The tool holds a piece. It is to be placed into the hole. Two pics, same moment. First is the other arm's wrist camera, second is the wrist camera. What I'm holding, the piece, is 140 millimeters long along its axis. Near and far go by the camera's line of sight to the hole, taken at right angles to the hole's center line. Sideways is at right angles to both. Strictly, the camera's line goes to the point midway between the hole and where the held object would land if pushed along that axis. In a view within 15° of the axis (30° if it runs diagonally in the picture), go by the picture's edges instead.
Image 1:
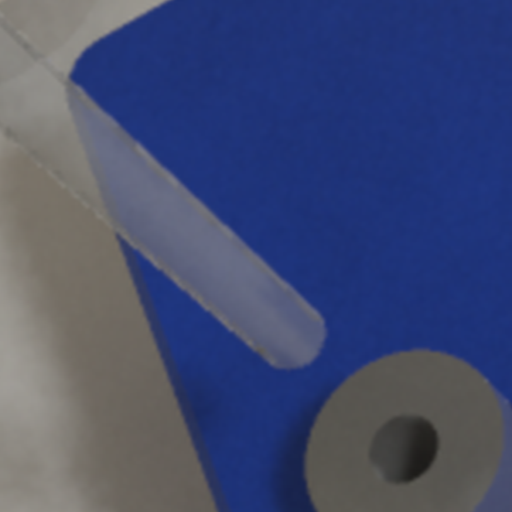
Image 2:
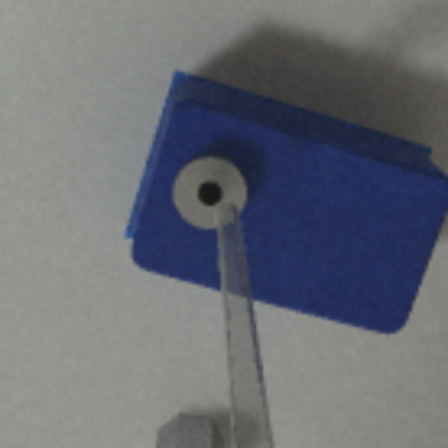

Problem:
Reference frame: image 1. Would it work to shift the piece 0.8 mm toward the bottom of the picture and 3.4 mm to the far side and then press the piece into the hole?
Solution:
Not yet. That move goes the wrong way. Shift the piece 0.8 mm toward the bottom of the picture and 3.4 mm to the near side. Then guide it straight in.
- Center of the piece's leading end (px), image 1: (293, 337)
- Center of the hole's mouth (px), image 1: (403, 448)
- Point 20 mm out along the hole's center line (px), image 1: (285, 344)
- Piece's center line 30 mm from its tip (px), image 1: (70, 137)
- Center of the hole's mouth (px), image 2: (210, 193)
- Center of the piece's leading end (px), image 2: (227, 213)
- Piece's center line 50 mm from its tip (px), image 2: (236, 293)
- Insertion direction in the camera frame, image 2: [-0.09, -0.24, 0.97]
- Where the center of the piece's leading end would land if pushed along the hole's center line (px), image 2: (224, 195)
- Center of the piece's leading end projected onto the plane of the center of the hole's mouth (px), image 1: (383, 418)
